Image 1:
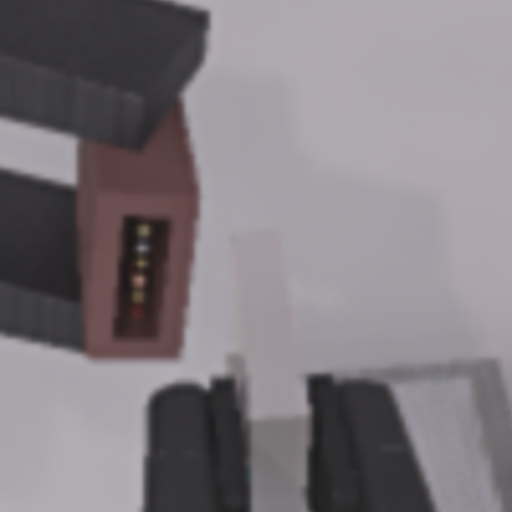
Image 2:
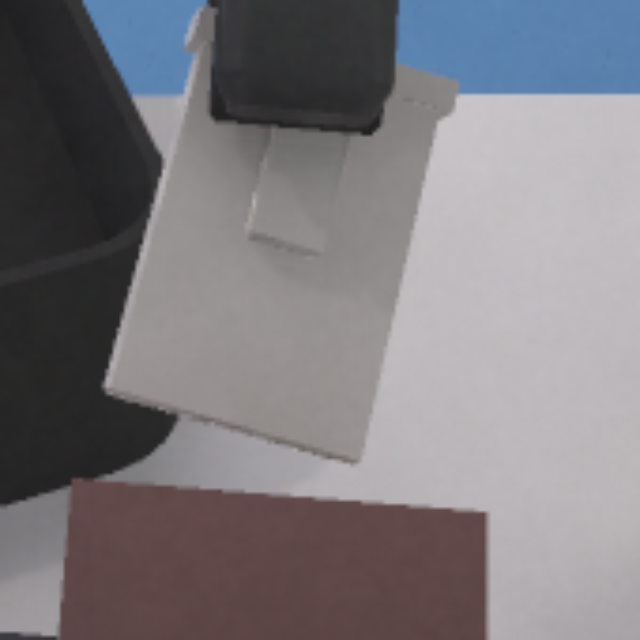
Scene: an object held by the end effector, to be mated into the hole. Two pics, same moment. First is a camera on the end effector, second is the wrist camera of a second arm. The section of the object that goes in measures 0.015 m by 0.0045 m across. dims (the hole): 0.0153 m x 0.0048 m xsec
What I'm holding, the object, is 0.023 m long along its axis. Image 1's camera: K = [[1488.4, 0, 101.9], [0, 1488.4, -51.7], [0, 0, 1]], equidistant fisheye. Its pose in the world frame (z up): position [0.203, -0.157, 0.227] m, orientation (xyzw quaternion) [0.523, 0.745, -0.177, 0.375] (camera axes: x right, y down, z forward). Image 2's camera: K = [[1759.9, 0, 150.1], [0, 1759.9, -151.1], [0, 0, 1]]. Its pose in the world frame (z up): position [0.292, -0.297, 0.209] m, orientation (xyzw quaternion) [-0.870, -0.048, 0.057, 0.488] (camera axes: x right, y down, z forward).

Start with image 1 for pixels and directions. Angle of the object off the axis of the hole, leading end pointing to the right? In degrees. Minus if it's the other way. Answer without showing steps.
3
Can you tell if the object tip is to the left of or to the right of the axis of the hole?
right
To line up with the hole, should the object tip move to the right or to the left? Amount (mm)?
left, 11.0 mm
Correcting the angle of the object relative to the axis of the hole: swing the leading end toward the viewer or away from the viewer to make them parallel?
away
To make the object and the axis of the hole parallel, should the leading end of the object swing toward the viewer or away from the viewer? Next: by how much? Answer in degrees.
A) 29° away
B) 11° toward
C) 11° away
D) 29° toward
C
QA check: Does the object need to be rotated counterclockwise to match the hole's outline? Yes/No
No
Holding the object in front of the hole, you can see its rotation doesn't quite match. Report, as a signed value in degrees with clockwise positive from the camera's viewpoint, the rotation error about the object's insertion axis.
-8 degrees
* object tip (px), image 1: (255, 282)
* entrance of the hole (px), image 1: (141, 280)
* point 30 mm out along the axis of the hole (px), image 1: (164, 486)
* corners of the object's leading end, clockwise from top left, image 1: (231, 230), (278, 226), (278, 331), (233, 334)
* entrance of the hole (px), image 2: (274, 494)
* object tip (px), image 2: (228, 429)
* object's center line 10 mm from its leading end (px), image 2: (270, 260)
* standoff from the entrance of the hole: 3.4 mm
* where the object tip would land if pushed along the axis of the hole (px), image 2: (224, 490)
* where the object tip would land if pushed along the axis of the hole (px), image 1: (251, 263)
